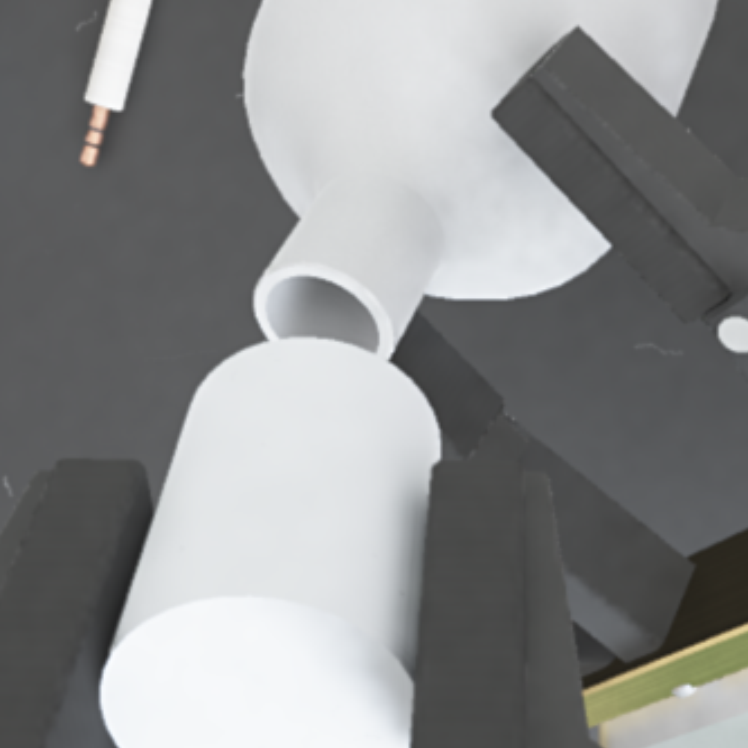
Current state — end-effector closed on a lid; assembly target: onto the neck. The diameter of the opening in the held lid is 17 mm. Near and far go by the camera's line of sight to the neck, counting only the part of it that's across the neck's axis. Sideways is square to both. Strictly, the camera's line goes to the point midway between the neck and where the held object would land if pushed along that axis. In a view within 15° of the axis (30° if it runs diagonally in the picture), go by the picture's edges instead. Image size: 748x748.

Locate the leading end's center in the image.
[314, 441]
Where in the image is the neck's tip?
[322, 324]
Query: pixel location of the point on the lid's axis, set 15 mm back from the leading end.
[290, 561]
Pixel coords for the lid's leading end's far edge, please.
[269, 526]
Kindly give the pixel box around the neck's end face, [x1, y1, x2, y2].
[253, 264, 392, 380]
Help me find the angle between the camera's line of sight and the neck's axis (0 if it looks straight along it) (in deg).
48
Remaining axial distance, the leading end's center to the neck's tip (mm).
28 mm
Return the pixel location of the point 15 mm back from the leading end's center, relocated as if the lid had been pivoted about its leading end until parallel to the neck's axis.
[239, 574]
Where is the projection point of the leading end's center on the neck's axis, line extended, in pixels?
[208, 511]
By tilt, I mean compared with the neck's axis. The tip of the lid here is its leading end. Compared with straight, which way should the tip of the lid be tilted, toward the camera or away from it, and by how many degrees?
Toward the camera, 15°
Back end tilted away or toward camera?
toward
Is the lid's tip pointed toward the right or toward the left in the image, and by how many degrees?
Toward the left, 11°
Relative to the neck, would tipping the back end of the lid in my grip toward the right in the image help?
No
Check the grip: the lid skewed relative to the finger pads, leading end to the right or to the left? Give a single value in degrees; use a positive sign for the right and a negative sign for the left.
0
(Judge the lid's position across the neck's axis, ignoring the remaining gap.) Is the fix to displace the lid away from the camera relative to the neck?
Yes
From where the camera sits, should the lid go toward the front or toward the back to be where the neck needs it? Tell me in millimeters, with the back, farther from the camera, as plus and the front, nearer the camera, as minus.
+17 mm
